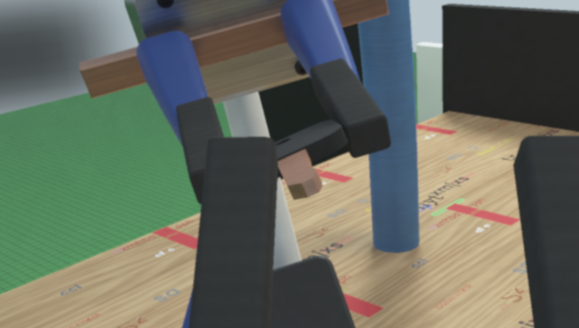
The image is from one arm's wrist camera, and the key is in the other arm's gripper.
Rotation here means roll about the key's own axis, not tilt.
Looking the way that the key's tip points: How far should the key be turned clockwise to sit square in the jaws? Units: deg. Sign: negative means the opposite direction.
-8

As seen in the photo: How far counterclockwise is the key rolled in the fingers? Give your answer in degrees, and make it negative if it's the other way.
8

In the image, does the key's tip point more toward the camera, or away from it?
Toward

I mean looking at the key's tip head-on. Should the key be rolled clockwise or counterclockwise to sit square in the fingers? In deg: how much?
Clockwise, 8 degrees
